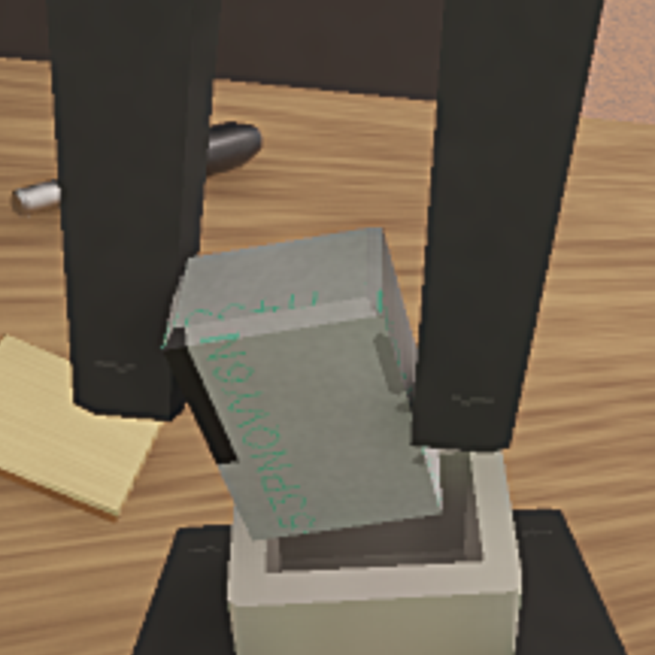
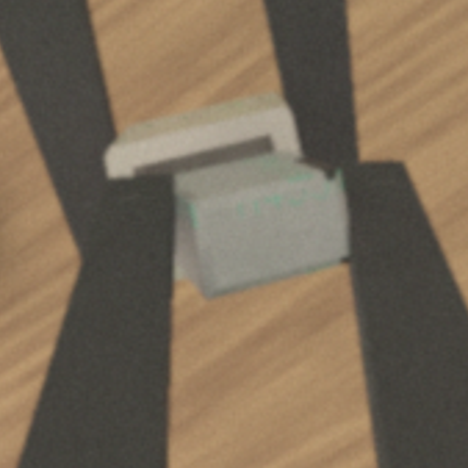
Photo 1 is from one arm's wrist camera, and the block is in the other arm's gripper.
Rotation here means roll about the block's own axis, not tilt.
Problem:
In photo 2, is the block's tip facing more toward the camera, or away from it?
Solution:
Away

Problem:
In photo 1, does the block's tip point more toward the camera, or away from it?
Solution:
Away

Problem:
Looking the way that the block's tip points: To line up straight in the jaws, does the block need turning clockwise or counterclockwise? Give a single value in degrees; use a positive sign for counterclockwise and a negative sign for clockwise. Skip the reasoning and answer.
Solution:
-7.8

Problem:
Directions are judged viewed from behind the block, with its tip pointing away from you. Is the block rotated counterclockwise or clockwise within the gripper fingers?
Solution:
Counterclockwise
